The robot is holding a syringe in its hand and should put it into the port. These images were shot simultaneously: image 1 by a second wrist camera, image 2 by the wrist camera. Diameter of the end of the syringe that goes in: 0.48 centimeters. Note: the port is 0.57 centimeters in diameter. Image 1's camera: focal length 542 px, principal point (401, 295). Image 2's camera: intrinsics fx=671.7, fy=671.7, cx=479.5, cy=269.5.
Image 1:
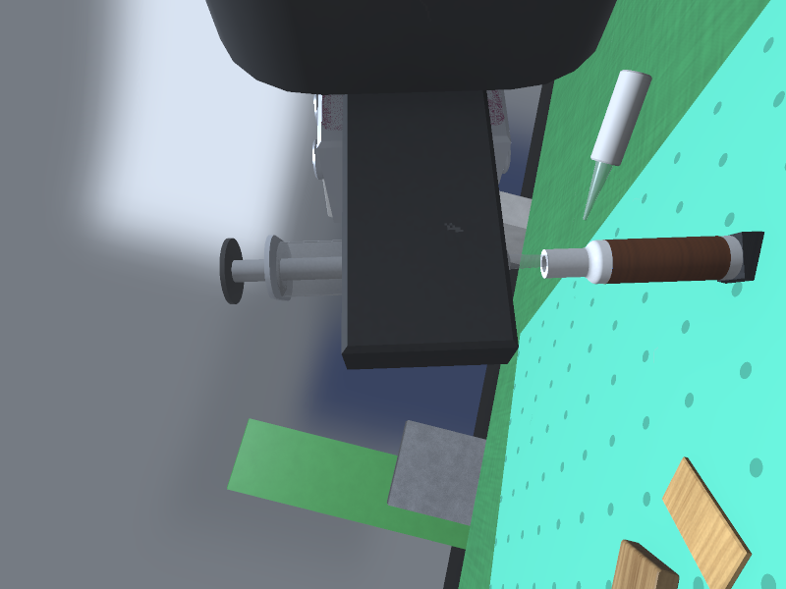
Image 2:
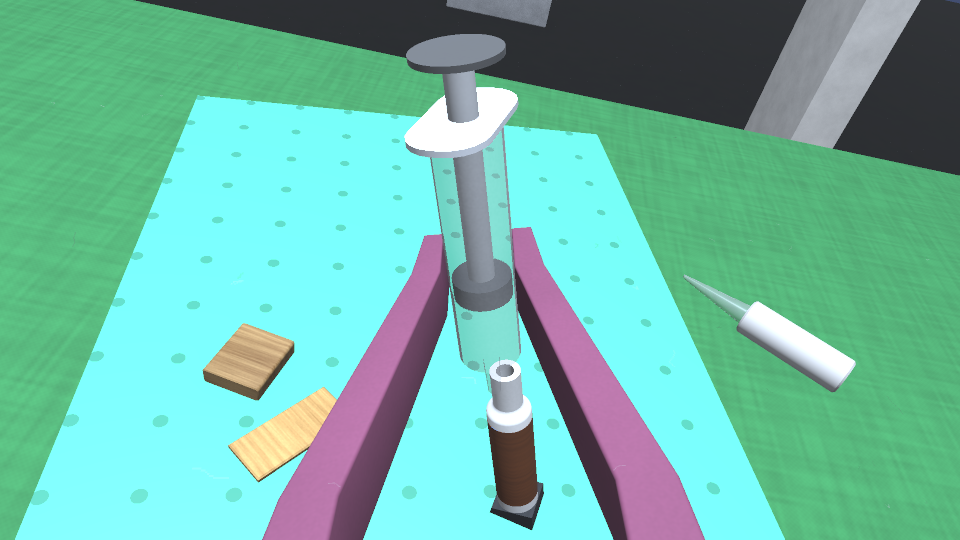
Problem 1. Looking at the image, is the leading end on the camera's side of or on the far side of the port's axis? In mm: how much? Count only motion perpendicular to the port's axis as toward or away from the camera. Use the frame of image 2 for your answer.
camera's side, 9.1 mm
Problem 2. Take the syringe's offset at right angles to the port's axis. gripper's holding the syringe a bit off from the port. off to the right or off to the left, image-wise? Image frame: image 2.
to the left
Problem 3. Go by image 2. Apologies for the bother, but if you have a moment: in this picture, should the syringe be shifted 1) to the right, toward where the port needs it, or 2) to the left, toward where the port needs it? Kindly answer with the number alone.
1
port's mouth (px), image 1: (544, 263)
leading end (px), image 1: (547, 260)
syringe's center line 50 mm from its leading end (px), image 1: (391, 265)
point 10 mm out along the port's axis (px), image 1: (514, 264)
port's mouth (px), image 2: (505, 370)
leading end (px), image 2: (494, 389)
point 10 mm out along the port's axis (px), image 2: (502, 346)
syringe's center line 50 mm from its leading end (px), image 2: (478, 250)
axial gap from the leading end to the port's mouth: 1.6 mm
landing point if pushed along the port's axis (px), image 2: (495, 393)
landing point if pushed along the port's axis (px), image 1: (552, 260)
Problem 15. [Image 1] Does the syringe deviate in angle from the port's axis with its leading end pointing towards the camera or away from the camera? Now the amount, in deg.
towards, 0.1°
